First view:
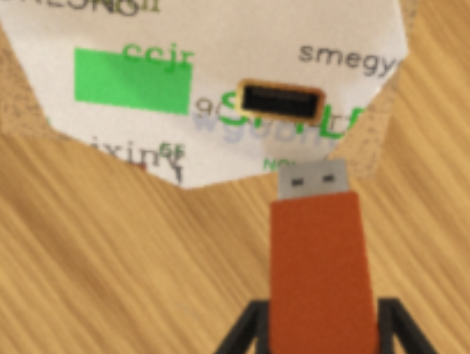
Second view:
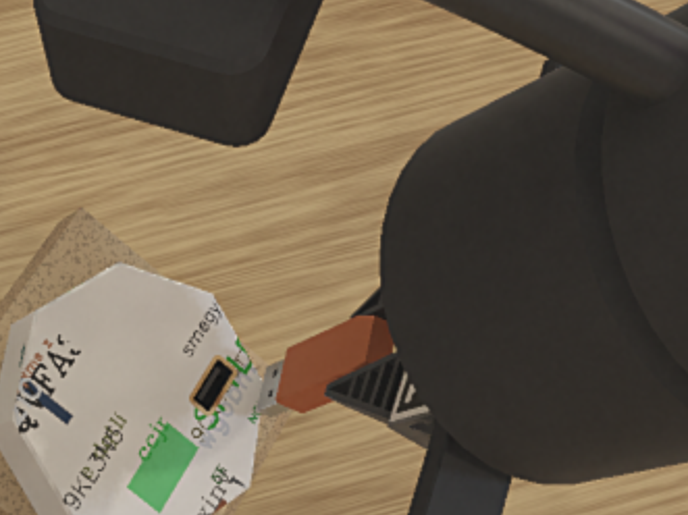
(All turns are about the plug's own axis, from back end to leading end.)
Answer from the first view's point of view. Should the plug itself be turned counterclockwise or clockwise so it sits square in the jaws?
clockwise

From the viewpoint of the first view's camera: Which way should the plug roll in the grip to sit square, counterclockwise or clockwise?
clockwise

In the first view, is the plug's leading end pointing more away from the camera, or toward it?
away

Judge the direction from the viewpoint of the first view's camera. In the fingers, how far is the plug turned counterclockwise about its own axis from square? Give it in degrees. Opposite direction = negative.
6
